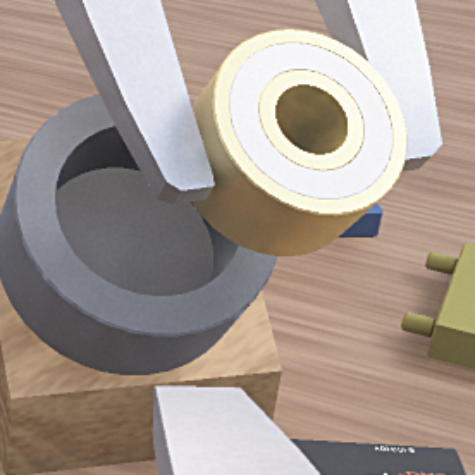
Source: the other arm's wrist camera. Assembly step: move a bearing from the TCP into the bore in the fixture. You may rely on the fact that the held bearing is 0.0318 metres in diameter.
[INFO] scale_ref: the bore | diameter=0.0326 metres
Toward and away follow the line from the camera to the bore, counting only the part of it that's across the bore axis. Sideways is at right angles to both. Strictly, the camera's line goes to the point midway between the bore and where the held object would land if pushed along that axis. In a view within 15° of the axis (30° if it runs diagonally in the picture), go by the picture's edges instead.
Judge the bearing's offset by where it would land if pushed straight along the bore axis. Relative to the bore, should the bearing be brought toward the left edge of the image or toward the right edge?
It should be brought toward the left edge.
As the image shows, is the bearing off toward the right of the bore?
Yes
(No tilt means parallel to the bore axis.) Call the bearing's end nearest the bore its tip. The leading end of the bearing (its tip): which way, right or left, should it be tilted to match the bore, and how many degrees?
Right, 4°
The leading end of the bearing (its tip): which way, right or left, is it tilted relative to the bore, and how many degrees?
Left, 4°
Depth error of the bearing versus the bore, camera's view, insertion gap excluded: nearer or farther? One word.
farther
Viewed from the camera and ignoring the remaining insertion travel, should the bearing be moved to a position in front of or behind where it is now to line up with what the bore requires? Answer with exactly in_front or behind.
in_front
